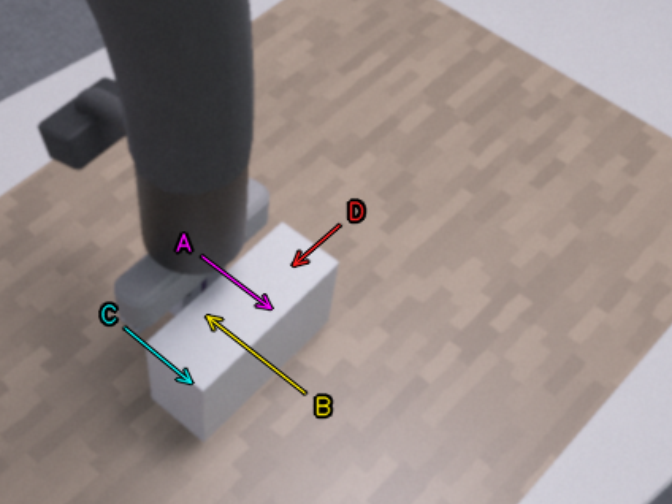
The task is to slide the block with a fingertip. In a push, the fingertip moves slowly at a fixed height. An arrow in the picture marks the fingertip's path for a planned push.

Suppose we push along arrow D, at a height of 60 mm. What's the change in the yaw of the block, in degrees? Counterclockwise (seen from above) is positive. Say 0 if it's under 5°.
0
